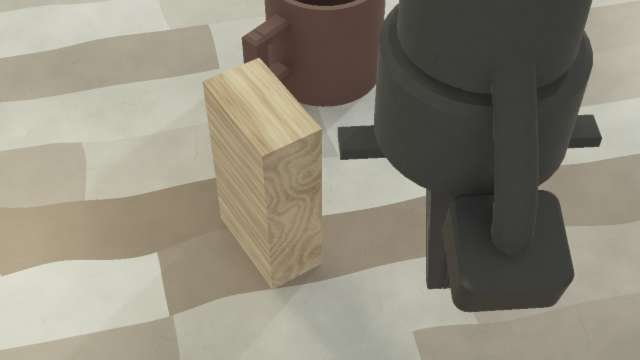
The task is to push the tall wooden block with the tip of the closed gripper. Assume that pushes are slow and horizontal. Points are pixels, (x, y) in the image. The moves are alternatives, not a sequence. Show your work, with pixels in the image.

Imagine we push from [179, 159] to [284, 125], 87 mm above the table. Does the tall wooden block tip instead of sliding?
Center of mass: [266, 178]
The push is 87 mm up, and the edge of the base is 16 mm past the center of mass.
Tipping takes table friction over about 0.2, and most tables have more.
Answer: Yes

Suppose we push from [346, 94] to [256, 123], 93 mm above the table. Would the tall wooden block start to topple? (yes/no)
Center of mass: [266, 178]
The push is 93 mm up, and the edge of the base is 16 mm past the center of mass.
Tipping takes table friction over about 0.2, and most tables have more.
Answer: yes
